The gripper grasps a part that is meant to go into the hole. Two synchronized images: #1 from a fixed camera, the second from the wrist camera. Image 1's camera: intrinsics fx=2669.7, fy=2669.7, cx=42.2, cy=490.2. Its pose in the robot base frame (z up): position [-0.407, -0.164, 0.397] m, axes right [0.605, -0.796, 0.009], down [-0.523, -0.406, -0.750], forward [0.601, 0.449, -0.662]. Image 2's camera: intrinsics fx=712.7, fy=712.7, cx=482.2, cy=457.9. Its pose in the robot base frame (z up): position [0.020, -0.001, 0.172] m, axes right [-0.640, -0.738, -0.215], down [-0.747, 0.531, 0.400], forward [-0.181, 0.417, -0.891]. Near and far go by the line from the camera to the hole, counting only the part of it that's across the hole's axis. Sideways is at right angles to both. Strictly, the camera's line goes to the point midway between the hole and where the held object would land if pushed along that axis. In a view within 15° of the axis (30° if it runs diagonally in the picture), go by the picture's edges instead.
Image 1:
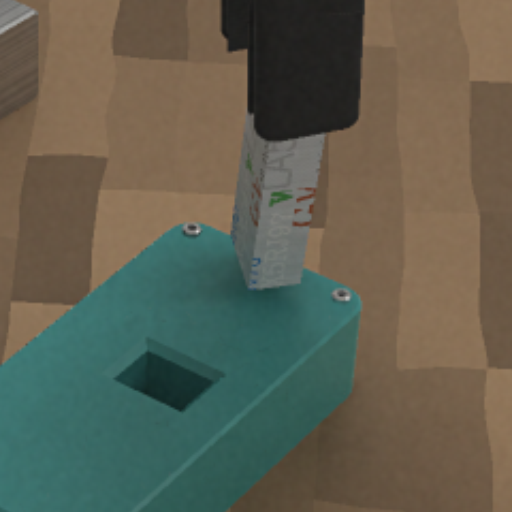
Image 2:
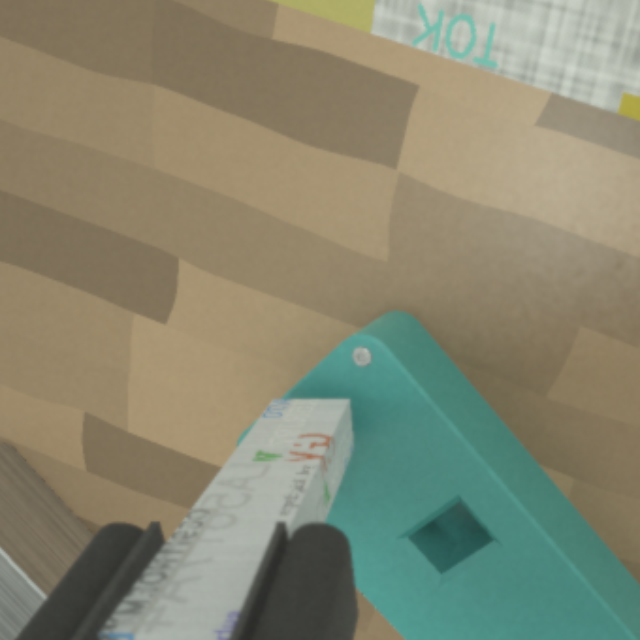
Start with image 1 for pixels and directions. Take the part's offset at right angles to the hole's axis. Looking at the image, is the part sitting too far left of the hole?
No

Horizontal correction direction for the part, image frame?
left

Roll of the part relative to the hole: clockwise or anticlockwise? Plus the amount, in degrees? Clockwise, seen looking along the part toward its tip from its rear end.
Clockwise, 41.1°

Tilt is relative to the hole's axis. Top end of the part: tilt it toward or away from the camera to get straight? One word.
away

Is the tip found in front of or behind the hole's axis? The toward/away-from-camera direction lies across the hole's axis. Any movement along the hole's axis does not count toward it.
Behind

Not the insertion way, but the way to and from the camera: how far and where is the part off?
37.9 mm too far from the camera

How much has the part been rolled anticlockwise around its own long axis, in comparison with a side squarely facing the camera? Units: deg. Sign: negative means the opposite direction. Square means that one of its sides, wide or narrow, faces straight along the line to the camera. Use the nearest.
20.6
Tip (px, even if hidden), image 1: (264, 261)
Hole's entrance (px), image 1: (163, 373)
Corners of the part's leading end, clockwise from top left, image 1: (235, 239), (277, 234), (294, 283), (251, 289)
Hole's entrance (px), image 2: (448, 542)
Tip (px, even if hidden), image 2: (315, 422)
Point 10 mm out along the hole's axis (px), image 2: (437, 564)
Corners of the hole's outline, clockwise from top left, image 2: (405, 541), (457, 504), (492, 544), (439, 578)
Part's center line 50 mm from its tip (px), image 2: (252, 536)
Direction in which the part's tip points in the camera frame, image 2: [0.00, -0.43, 0.90]
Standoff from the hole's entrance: 4.4 mm
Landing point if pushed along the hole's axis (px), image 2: (323, 415)
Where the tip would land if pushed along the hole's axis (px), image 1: (263, 277)

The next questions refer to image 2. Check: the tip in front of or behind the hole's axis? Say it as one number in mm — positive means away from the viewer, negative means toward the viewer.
-7.0
